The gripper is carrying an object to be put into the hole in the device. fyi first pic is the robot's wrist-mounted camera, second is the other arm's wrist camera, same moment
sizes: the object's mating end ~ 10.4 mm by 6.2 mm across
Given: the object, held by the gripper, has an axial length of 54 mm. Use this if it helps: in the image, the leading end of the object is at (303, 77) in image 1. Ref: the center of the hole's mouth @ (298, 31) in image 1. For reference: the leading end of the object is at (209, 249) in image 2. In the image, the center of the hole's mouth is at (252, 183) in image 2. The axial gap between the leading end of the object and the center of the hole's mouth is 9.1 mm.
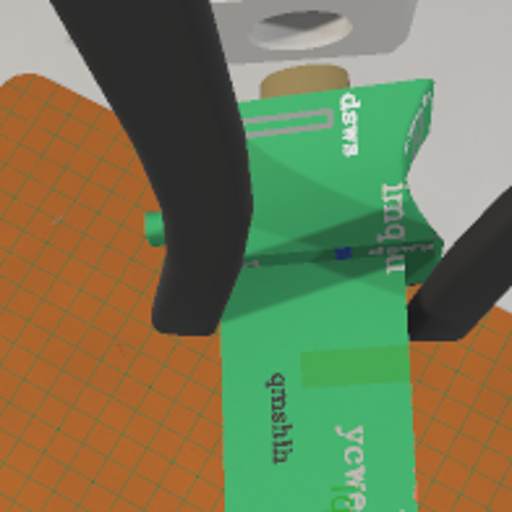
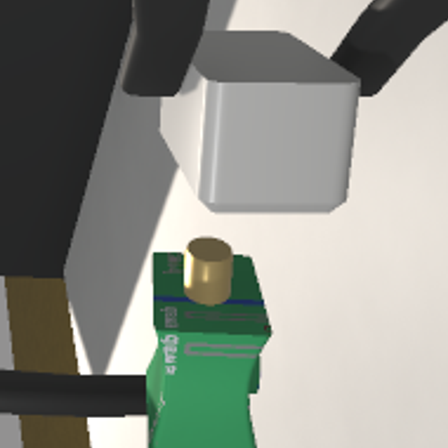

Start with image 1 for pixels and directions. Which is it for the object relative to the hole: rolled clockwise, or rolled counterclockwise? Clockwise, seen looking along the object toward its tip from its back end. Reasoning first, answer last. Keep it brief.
Across its tip, its midline runs from (262, 83) to (346, 72)
Matched to the hole, that would run from (262, 80) to (345, 74)
So it's rolled about 7° counterclockwise
Answer: counterclockwise
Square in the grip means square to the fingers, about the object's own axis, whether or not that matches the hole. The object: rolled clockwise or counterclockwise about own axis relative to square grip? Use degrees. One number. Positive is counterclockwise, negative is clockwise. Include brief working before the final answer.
Across its tip, its midline runs from (262, 83) to (346, 72)
Square in the fingers, that would run from (263, 77) to (344, 78)
So it's rolled about 16° counterclockwise
Answer: 16
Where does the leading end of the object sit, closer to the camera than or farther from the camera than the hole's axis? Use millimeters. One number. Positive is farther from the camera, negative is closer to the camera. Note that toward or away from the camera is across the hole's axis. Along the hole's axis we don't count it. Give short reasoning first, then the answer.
Image 1: tip at (303, 77), hole at (298, 31)
Image 2: tip at (209, 249), hole at (252, 183)
Let g be the gap along the axis, d the offset away from image 1's camera, and s the offset to the right in image 1
s ≈ 0.4 mm
In image 1 it looks 5.3 mm out along the axis: 0.86 g + 0.51 d = 5.3
In image 2 it looks -4.8 mm across the axis (right is positive): 0.99 d + 0.15 s = -4.8
Solving: g = 9.1 mm, d = -4.9 mm
Answer: -4.9
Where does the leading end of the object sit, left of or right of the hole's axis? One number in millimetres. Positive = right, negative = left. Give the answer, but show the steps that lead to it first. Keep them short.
Tip at (303, 77), hole at (298, 31)
Gap along the axis ≈ 9.1 mm
Pushed straight in, it lands at (301, 8)
Its miss has a component of 3.4 px right
Scale that way ≈ 8.4 px/mm
Offset = 3.4 / 8.4 = 0.4 mm
Answer: 0.4
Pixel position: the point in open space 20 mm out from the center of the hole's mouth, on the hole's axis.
(303, 181)
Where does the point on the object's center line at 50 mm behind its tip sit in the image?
(319, 491)
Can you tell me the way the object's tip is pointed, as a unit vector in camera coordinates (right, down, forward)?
[0.01, -0.98, 0.19]
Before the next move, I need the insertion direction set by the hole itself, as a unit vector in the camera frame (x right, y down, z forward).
[0.02, -0.98, 0.20]
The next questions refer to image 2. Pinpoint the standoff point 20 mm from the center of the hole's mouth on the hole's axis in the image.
(240, 324)
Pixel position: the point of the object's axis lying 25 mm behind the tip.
(198, 417)
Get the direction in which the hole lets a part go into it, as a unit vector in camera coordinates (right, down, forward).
[0.00, -0.94, -0.34]
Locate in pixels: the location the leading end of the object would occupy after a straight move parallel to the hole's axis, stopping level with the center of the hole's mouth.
(214, 183)
